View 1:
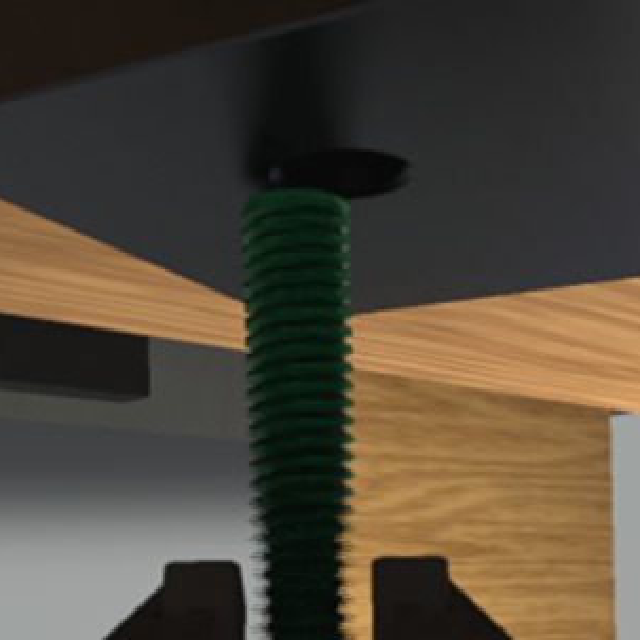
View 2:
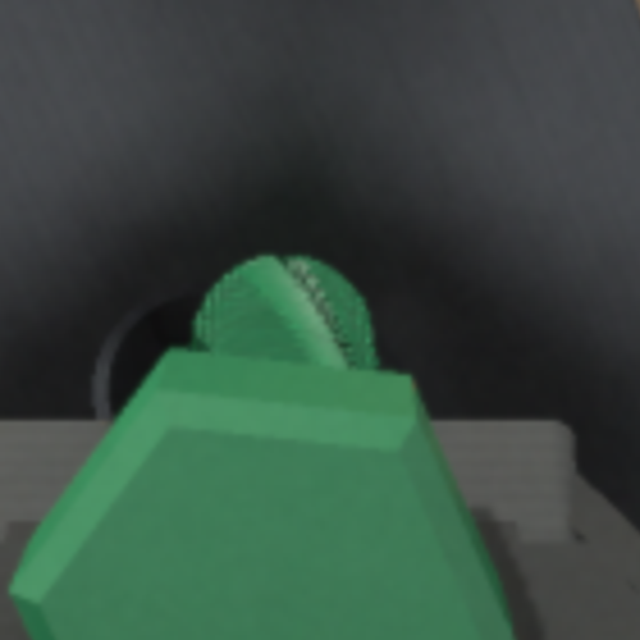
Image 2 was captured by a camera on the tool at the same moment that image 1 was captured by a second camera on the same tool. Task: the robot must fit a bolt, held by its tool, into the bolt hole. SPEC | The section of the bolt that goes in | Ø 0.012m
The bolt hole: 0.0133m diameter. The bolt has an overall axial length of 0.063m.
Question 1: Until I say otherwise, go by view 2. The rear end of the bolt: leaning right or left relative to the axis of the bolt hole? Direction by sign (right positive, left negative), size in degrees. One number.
0

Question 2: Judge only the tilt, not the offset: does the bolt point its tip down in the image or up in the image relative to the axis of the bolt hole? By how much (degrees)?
0 degrees

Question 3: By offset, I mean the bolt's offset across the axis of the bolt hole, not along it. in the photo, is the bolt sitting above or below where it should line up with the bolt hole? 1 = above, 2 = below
1

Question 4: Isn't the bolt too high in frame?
Yes

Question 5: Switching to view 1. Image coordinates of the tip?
(295, 204)

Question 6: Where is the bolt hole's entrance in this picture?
(342, 175)

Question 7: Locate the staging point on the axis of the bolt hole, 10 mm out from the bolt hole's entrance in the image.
(345, 272)

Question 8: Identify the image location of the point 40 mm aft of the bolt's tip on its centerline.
(303, 576)

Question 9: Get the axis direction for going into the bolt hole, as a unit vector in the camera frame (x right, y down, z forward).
[-0.02, -1.00, 0.00]

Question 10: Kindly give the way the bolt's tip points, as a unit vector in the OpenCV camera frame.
[-0.02, -1.00, 0.00]

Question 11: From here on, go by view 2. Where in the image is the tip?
(283, 341)

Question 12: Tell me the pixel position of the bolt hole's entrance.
(205, 394)

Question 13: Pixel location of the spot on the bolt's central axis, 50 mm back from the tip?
(268, 546)

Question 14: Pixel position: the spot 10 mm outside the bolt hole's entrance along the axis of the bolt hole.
(198, 427)

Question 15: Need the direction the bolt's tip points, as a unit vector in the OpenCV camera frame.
[0.00, -0.25, 0.97]

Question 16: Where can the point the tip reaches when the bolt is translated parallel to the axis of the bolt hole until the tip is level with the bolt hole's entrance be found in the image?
(284, 336)

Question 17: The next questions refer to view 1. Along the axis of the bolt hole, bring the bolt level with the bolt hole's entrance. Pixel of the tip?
(295, 190)
